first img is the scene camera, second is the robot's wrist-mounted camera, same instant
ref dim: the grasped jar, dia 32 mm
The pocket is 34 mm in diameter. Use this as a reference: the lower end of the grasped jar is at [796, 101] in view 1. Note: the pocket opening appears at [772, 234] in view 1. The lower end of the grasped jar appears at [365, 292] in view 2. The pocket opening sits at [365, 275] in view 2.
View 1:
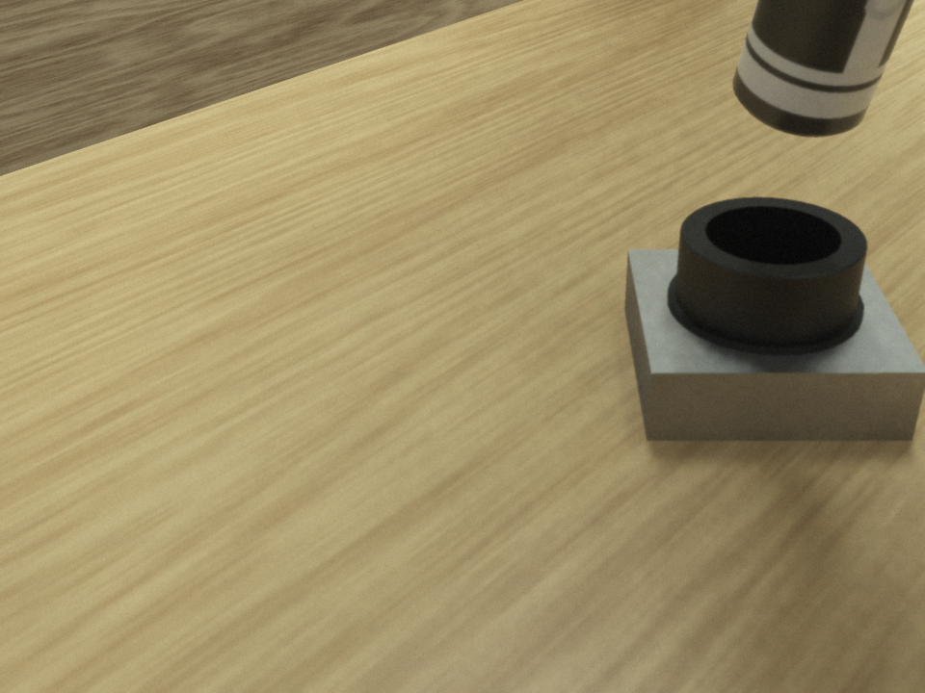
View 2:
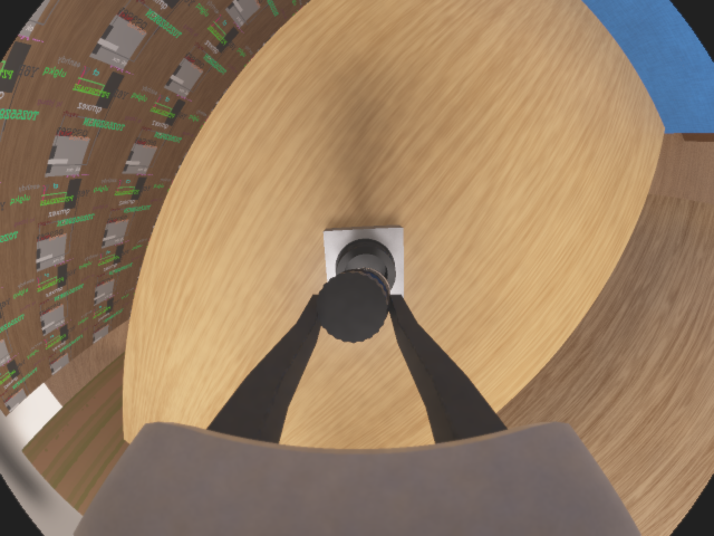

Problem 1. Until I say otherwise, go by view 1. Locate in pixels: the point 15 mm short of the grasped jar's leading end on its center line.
[816, 47]
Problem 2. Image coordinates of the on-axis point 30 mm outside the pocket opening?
[787, 122]
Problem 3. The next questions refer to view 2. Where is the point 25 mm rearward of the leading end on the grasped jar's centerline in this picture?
[360, 297]
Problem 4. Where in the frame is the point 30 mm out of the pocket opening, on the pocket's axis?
[367, 289]
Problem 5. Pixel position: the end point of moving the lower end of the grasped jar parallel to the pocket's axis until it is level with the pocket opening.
[363, 275]
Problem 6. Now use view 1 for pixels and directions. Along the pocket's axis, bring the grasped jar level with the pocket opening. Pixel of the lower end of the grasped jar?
[778, 233]
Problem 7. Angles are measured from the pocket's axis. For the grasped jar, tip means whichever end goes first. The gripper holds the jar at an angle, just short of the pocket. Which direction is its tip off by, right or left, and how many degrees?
Left, 11 degrees
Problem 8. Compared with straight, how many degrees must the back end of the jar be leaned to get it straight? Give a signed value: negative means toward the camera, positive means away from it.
+13°
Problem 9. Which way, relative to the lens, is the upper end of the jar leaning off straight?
Toward the lens
